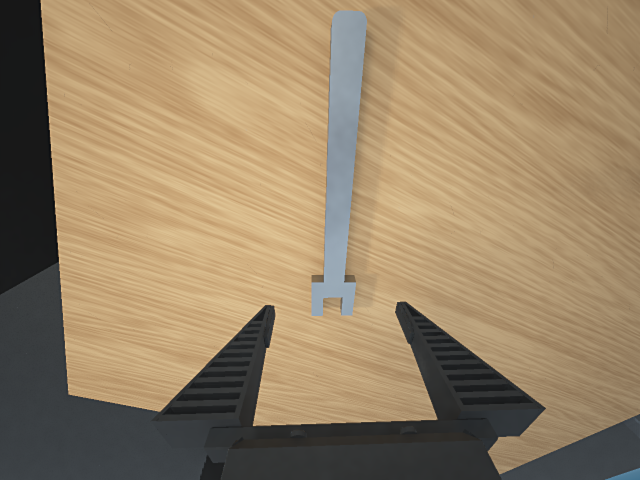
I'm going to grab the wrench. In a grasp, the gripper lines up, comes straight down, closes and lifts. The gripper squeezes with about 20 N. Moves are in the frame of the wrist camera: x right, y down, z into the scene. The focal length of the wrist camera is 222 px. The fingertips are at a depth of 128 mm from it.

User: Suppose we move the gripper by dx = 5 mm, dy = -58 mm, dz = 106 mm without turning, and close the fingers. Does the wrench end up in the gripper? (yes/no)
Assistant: yes
